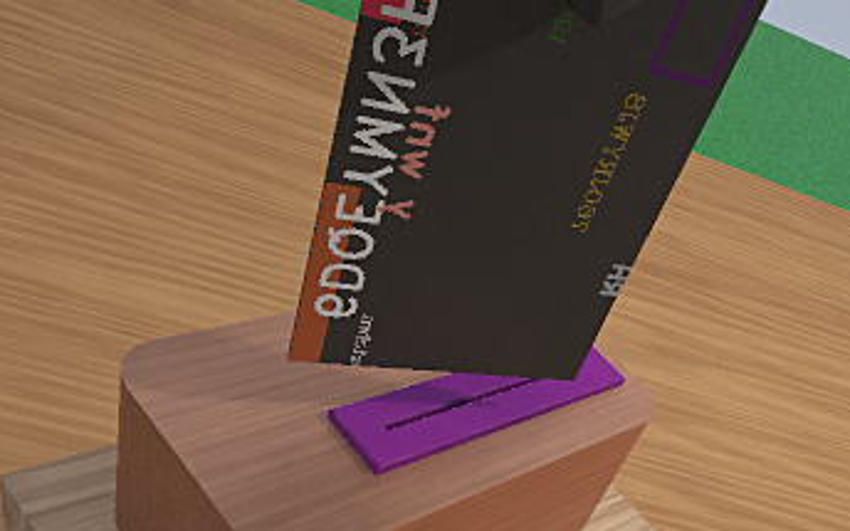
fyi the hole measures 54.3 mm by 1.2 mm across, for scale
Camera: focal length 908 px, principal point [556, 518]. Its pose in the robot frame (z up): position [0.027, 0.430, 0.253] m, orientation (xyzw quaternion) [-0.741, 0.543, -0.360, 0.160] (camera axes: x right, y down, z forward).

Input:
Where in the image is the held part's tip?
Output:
[441, 370]
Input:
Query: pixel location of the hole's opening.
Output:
[494, 391]
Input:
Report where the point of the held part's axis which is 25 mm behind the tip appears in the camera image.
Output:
[484, 255]
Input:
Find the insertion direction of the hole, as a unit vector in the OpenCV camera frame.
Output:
[-0.36, 0.63, 0.69]
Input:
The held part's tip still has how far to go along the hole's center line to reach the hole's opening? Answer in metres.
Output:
0.0114 m
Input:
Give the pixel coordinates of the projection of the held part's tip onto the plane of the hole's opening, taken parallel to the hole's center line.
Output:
[424, 415]
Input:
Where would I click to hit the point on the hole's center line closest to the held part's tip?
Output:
[512, 348]
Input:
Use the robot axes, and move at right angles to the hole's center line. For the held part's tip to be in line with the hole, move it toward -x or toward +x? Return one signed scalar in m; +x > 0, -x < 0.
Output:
0.0148
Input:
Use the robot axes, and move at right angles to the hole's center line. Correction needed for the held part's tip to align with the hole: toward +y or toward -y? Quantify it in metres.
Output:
0.0108 m -y
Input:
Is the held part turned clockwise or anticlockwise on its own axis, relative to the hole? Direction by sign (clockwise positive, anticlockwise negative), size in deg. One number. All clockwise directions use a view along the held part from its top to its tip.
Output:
24
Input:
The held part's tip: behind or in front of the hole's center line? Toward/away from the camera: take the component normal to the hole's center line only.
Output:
in front
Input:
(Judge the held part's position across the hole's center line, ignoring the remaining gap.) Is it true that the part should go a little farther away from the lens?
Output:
Yes
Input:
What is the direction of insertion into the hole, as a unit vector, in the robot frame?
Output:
[0.00, 0.00, -1.00]
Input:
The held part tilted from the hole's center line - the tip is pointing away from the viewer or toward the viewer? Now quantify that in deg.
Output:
0 degrees
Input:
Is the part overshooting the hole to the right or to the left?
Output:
left
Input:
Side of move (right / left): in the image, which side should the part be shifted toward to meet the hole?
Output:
Right
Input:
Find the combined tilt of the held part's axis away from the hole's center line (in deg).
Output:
0
